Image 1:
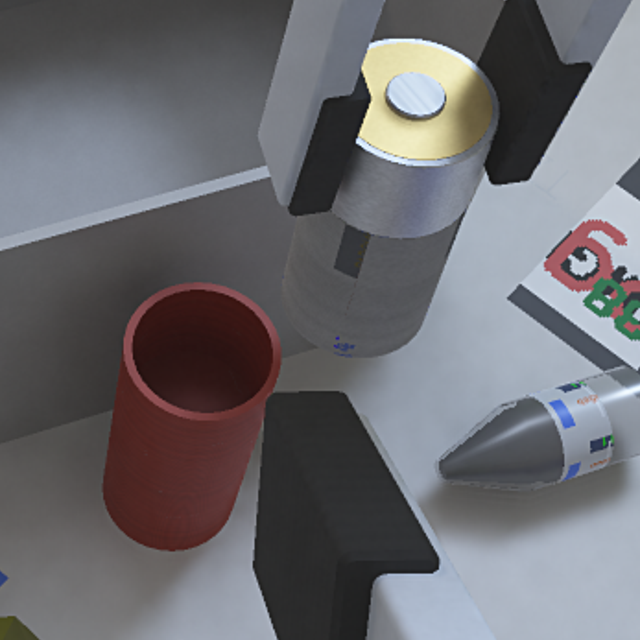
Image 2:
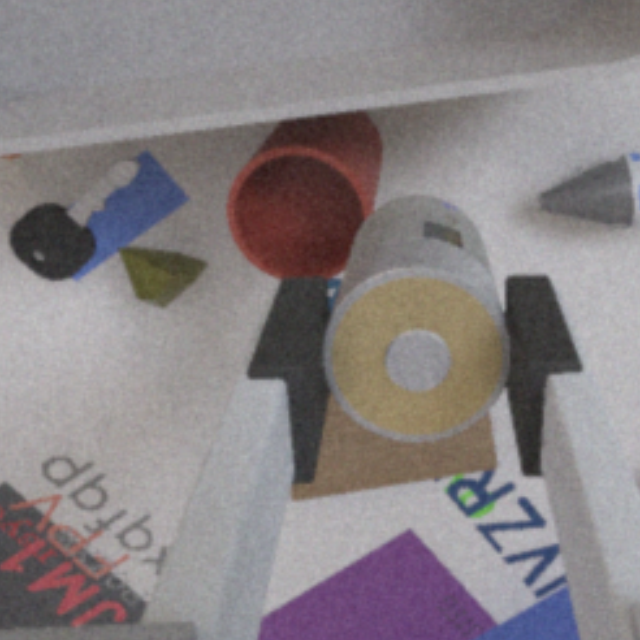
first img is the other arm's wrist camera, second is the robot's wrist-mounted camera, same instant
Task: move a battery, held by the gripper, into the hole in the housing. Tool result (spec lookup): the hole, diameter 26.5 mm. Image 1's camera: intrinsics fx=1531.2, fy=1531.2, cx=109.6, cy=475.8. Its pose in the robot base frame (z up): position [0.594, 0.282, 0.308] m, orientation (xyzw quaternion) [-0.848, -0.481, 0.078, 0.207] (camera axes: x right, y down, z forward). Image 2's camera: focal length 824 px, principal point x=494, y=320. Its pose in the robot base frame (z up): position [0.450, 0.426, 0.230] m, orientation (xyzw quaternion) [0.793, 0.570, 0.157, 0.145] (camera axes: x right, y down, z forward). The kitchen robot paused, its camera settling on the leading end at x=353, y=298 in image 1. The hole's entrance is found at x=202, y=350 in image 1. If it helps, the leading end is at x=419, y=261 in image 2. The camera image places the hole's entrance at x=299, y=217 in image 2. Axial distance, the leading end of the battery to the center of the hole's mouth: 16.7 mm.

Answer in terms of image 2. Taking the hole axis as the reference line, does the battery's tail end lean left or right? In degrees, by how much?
1° left

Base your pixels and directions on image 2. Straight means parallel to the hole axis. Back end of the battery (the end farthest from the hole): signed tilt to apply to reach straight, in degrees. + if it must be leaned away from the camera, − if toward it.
4°

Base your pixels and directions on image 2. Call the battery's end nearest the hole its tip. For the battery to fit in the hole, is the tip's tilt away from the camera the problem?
Yes
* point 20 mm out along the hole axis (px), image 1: x=216, y=292
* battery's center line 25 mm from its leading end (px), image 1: x=381, y=207
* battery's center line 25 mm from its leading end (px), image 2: x=418, y=301
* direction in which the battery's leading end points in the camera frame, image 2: [-0.08, -0.34, 0.94]
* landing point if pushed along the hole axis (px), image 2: x=419, y=234
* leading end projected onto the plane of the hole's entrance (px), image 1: x=334, y=345

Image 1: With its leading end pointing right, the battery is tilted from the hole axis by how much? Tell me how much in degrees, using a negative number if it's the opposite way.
+3

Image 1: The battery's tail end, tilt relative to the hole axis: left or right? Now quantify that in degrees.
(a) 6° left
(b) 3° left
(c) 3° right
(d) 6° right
b
